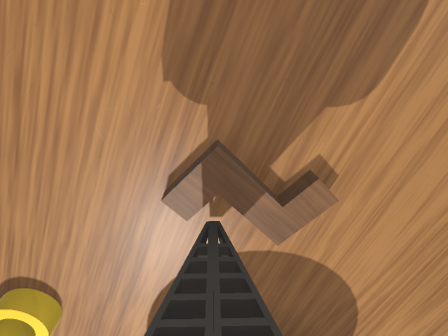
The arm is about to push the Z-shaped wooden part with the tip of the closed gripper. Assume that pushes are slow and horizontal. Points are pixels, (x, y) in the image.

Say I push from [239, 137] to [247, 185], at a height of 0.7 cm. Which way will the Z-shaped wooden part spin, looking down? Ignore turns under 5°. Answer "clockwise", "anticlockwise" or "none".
anticlockwise
